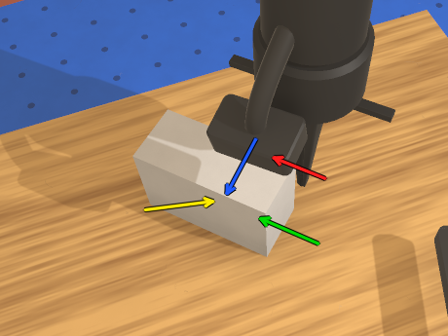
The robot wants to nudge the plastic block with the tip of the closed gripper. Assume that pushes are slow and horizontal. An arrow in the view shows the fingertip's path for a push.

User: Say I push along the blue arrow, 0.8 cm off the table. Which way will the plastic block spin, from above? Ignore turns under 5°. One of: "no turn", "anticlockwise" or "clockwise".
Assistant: no turn
